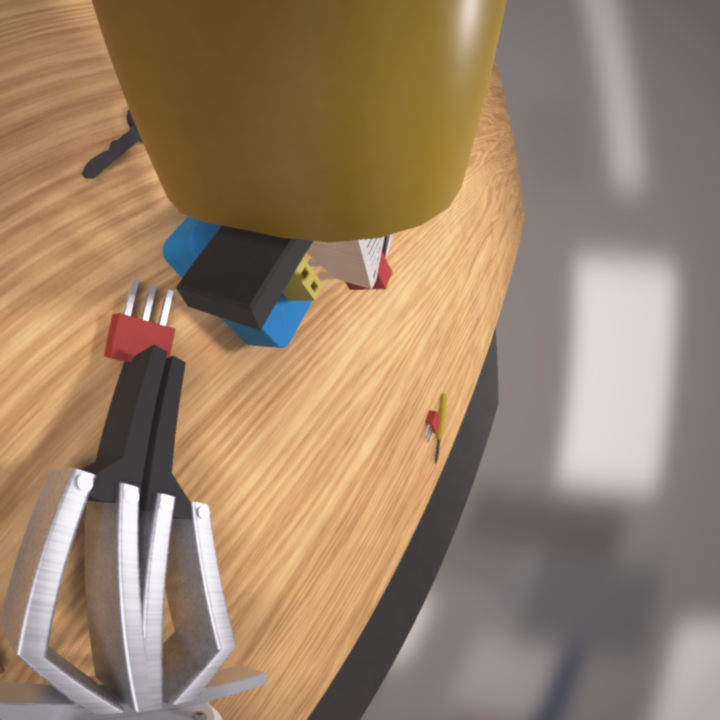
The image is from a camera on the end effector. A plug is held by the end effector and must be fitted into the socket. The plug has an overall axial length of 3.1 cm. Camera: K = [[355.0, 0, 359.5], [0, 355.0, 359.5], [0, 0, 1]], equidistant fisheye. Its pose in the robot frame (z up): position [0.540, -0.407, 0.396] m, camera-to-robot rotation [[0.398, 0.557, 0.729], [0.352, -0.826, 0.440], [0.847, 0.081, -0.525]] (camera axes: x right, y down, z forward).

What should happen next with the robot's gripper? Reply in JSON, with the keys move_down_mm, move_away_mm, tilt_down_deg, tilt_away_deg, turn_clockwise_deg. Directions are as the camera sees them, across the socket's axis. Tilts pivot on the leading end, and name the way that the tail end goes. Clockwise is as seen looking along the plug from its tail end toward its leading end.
{"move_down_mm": 4.1, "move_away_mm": 3.2, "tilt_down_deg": 0, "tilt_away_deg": 0, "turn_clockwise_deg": 2}
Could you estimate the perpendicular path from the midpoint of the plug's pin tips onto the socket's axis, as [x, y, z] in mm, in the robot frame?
[5.2, -0.2, 0.0]
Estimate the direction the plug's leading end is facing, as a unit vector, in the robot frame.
[0.00, 0.00, -1.00]
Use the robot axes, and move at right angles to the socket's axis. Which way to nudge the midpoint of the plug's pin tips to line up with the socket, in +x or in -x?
+x
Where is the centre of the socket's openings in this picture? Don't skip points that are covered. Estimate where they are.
(305, 273)
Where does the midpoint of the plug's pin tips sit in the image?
(310, 262)
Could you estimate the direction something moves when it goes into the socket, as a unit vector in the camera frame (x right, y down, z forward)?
[-0.85, -0.08, 0.53]
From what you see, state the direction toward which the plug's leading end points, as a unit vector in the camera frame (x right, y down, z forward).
[-0.85, -0.08, 0.53]
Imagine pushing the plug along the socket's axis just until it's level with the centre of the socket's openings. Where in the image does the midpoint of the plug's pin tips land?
(299, 263)
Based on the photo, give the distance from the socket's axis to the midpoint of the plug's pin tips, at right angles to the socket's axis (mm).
5.3
